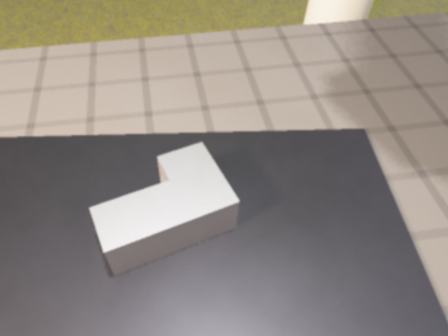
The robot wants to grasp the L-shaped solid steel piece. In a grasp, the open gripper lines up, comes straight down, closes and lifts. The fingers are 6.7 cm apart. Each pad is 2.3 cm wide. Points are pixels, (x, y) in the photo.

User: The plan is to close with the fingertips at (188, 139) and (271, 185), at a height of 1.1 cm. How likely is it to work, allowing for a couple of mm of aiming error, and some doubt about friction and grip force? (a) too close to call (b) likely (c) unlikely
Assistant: c
